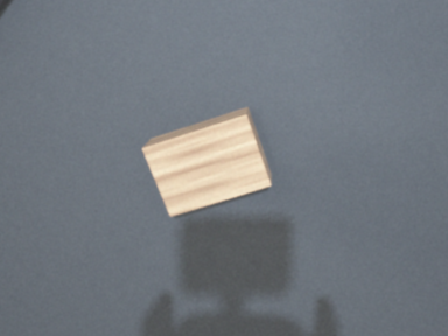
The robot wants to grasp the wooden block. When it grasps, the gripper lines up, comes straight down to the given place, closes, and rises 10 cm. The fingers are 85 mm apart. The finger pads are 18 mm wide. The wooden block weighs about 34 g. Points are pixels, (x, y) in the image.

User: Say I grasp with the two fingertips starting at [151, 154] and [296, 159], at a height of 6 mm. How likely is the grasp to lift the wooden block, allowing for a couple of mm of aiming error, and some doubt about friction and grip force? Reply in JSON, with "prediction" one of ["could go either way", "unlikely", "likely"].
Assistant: {"prediction": "could go either way"}
